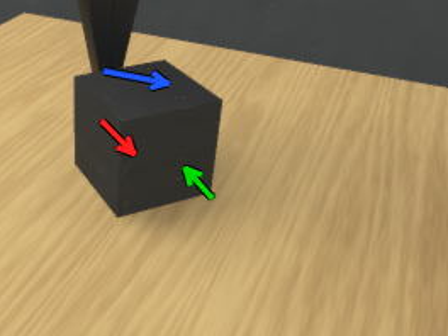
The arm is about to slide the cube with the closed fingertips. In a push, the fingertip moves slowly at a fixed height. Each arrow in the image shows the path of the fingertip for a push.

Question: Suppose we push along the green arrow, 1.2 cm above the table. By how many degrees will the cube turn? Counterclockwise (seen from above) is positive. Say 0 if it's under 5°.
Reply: 9
